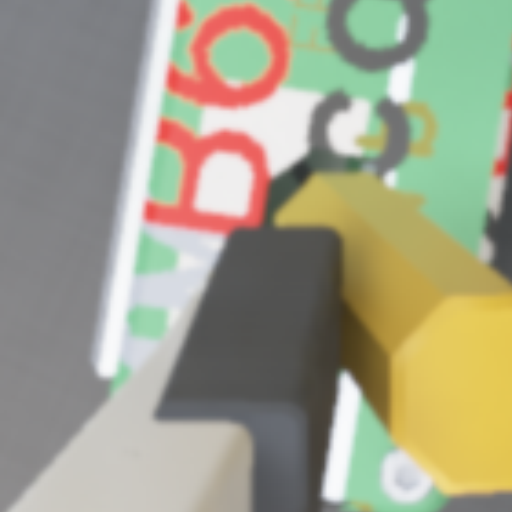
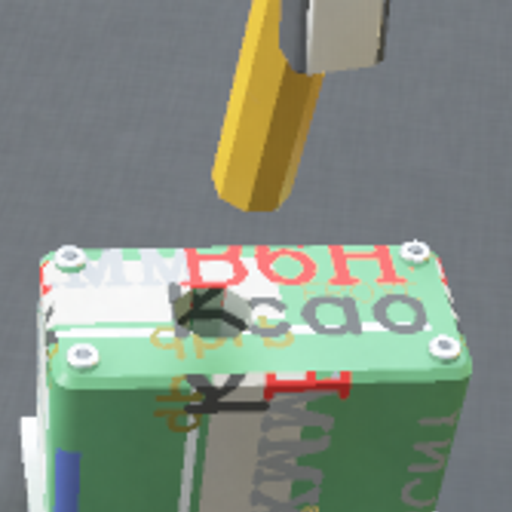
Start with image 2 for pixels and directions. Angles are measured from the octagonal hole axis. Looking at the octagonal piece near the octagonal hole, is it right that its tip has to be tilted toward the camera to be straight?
Yes
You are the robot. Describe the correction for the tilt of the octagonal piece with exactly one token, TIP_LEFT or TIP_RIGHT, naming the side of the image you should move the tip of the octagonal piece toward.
TIP_RIGHT
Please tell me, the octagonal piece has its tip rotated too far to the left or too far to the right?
Too far to the left.
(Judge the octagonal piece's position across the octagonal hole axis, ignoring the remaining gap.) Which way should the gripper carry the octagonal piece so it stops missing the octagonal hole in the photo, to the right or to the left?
It should carry it to the left.
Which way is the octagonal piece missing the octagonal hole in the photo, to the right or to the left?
It's missing it to the right.
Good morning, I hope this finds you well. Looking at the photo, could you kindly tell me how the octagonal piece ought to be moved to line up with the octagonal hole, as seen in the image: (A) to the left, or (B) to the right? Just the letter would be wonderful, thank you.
A
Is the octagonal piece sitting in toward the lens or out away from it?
out
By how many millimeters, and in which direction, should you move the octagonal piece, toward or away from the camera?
1.0 mm toward the camera
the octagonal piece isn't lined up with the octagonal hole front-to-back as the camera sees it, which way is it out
back, away from the camera
